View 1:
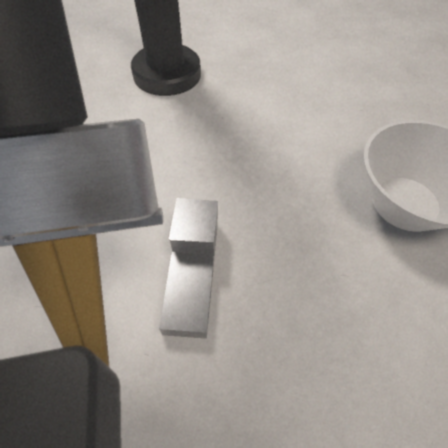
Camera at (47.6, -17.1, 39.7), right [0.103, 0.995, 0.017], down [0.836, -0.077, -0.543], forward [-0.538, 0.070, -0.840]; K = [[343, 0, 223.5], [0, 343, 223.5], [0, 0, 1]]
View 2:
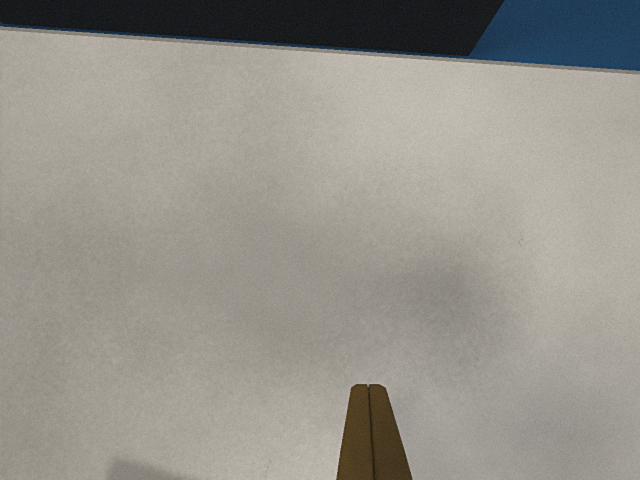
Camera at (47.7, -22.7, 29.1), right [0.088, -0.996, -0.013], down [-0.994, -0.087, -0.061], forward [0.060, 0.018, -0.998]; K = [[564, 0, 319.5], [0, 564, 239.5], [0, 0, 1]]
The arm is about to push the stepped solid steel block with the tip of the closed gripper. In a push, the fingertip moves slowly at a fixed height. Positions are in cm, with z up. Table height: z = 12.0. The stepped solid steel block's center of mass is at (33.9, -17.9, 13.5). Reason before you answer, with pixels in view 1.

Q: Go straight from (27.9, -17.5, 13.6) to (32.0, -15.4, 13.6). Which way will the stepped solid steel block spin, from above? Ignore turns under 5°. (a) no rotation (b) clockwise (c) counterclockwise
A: Center of mass: (192, 256)
Path: (193, 200) to (219, 235)
Looking along the push, its line passes 3.0 cm left of the center of mass.
Pushing on the left turns it clockwise.
Answer: b
